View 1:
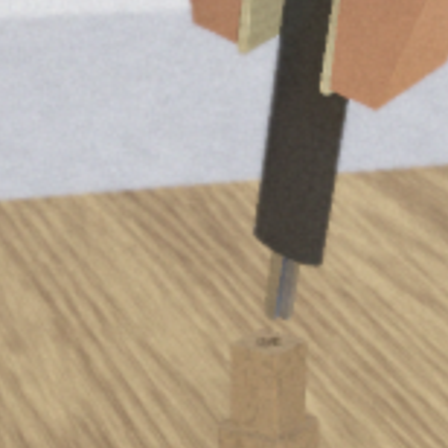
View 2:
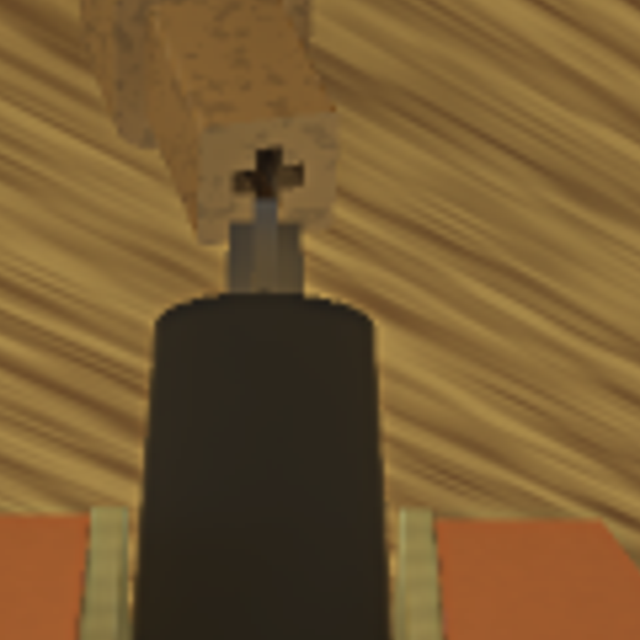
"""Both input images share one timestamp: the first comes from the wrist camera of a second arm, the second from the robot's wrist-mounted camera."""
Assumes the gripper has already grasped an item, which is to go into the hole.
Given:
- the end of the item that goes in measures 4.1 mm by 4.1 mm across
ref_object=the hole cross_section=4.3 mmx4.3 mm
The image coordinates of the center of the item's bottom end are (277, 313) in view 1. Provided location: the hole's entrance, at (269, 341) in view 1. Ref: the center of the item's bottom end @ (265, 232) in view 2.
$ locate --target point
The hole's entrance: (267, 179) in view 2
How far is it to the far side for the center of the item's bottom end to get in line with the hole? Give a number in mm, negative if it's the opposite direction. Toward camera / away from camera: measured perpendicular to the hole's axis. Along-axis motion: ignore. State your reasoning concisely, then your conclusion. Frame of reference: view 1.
View 1: leading end at (277, 313), hole at (269, 341)
View 2: leading end at (265, 232), hole at (267, 179)
Let g be the gap along the axis, d the offset away from view 1's camera, and s the offset to the right in view 1
s ≈ 1.2 mm
In view 1 it looks 4.2 mm out along the axis: 0.93 g + 0.36 d = 4.2
In view 2 it looks 2.6 mm out along the axis: 0.62 g + 0.76 d + 0.18 s = 2.6
Solving: g = 4.8 mm, d = -0.8 mm
So: 0.8
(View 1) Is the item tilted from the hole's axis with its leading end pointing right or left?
left
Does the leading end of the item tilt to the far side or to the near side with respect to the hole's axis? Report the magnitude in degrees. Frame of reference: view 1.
18° to the far side
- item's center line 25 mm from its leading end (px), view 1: (298, 171)
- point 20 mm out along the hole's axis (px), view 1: (270, 211)
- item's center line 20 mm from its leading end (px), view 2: (263, 400)
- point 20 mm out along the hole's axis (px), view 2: (365, 395)
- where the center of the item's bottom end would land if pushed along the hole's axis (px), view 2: (244, 184)
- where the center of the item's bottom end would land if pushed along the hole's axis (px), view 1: (277, 343)
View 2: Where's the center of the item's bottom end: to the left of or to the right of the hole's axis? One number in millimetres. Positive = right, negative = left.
-1.4
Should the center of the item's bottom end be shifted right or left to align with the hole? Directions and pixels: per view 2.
right
